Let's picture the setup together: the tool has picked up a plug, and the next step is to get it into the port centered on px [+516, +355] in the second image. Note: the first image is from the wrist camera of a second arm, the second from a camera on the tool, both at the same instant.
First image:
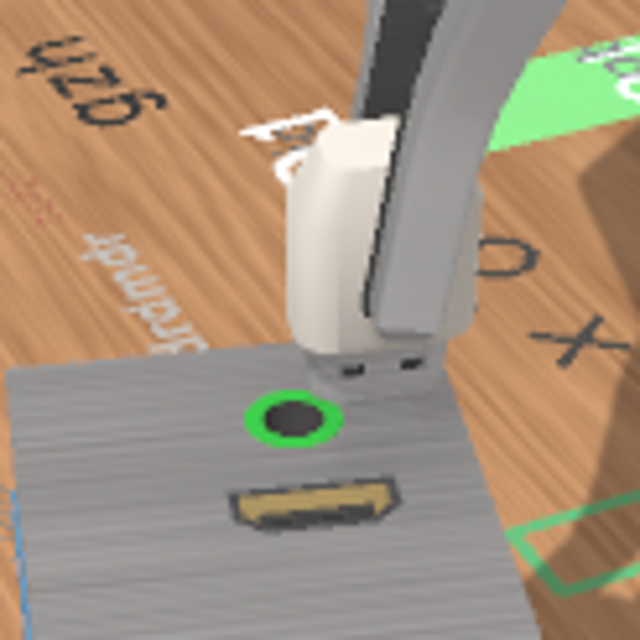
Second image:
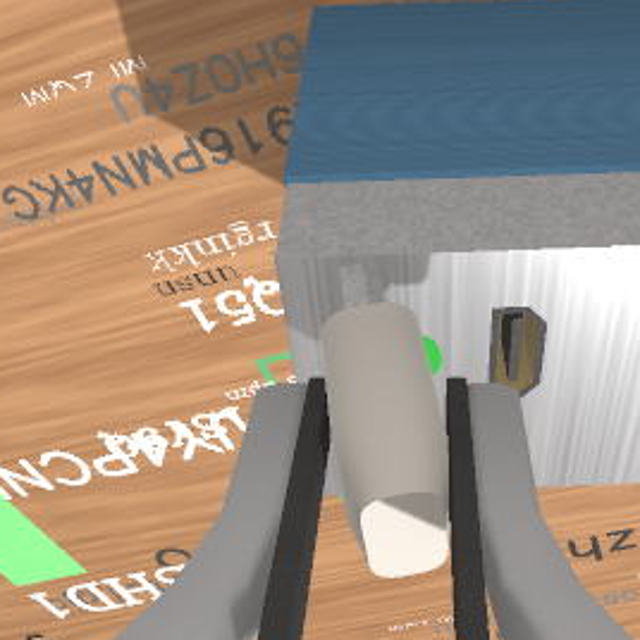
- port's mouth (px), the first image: (316, 506)
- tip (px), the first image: (375, 384)
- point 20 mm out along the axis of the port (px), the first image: (315, 331)
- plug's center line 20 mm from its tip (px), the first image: (383, 230)
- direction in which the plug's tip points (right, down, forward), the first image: [0.01, 0.74, 0.67]
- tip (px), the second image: (365, 309)
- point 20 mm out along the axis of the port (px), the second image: (540, 489)
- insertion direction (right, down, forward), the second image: [-0.03, -0.65, 0.76]
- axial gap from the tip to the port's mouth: 0 mm
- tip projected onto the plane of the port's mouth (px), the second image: (365, 306)
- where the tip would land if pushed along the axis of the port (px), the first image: (375, 387)
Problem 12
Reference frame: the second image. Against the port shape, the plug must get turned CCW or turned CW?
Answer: CW
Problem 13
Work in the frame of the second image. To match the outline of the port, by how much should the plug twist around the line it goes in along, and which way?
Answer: Clockwise, 3.0°.
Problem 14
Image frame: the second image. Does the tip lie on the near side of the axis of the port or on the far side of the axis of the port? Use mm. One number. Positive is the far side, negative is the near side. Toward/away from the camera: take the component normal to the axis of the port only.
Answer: -10
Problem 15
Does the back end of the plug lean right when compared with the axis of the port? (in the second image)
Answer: yes
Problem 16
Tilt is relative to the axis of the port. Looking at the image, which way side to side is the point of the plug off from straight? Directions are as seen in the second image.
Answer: Left
